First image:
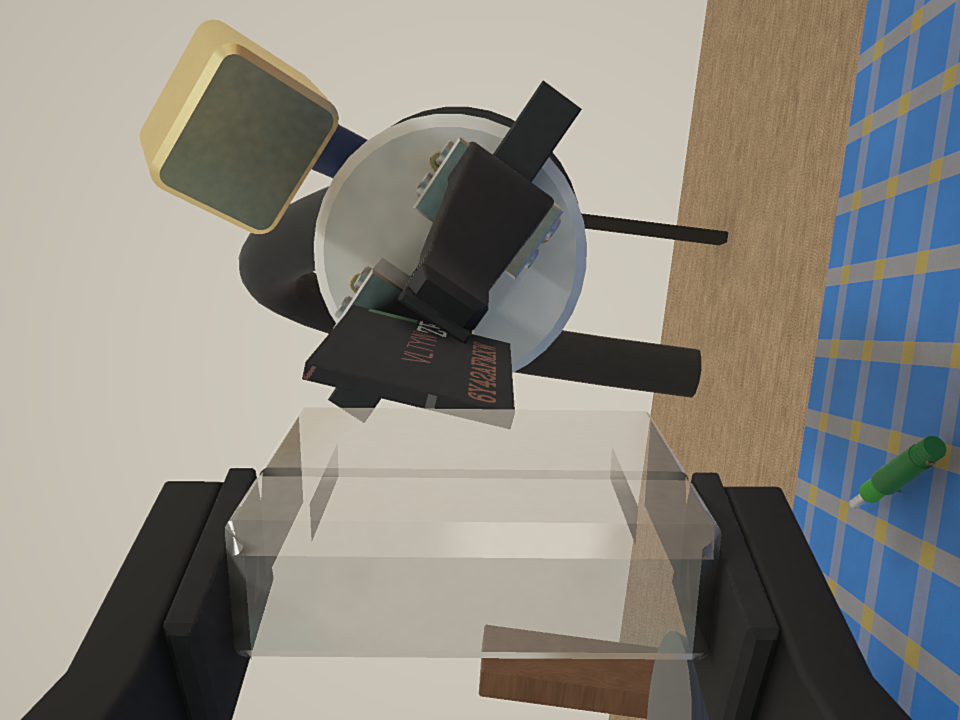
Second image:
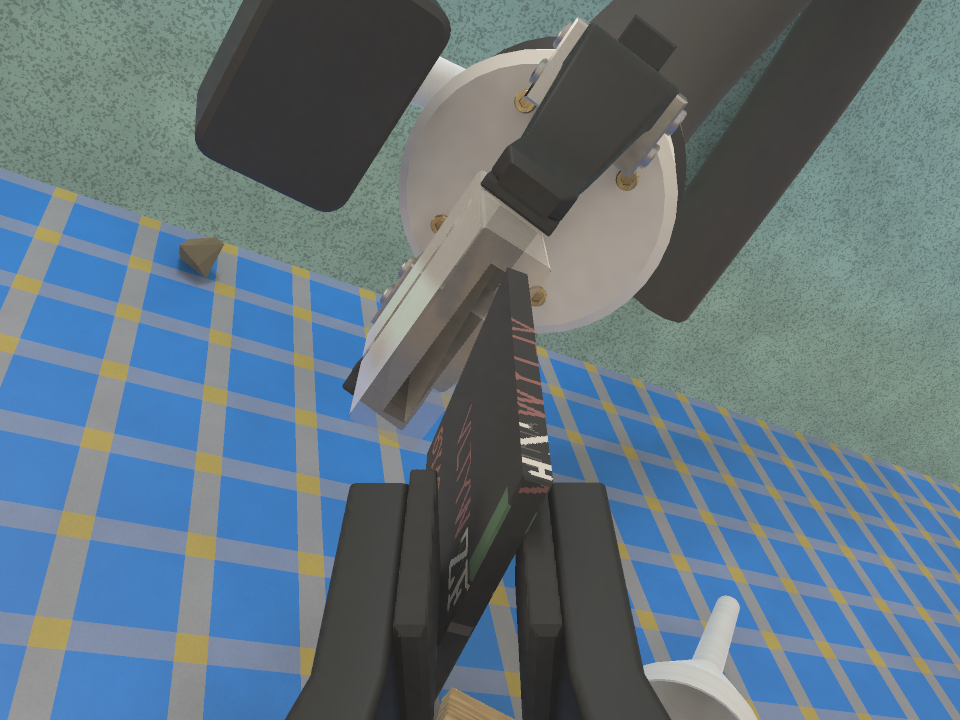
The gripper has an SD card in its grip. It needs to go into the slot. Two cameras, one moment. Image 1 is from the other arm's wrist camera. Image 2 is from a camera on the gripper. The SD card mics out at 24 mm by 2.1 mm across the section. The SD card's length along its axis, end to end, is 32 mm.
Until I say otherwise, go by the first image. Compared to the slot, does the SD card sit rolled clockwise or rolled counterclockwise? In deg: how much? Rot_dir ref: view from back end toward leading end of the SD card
Counterclockwise, 13 deg
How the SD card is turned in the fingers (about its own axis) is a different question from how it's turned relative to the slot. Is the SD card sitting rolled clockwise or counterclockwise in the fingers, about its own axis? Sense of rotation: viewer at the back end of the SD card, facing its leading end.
Clockwise
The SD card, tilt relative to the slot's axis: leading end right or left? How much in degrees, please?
Left, 1 deg
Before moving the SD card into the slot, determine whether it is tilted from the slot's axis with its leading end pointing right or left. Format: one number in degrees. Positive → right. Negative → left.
-1
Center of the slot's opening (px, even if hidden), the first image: (474, 461)
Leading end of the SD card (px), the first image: (408, 396)
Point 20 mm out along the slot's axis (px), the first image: (475, 394)
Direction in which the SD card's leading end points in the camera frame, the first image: [-0.01, 0.28, -0.96]
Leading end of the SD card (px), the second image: (474, 368)
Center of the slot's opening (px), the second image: (445, 347)
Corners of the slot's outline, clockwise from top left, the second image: (490, 263), (513, 277), (404, 422), (382, 411)
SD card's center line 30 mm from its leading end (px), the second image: (472, 584)
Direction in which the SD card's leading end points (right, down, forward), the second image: [-0.01, -0.52, 0.85]
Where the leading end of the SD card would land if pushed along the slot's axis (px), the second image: (472, 299)
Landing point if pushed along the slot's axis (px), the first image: (393, 452)
